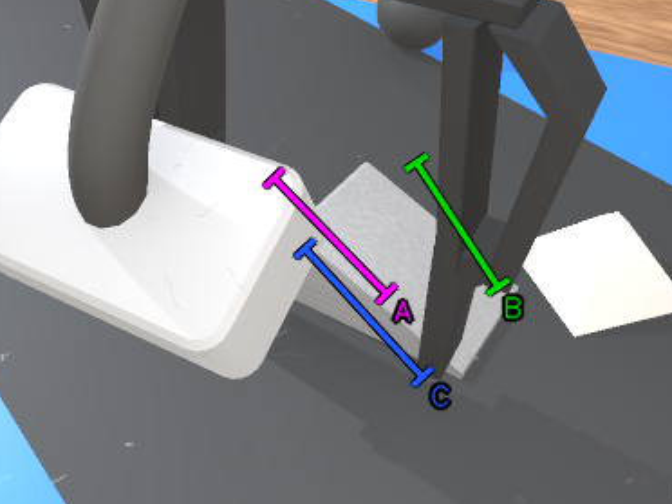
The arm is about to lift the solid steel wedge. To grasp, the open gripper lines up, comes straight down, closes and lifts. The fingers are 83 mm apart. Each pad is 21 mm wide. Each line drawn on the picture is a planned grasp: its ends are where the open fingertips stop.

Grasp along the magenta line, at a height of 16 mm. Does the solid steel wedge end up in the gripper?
No
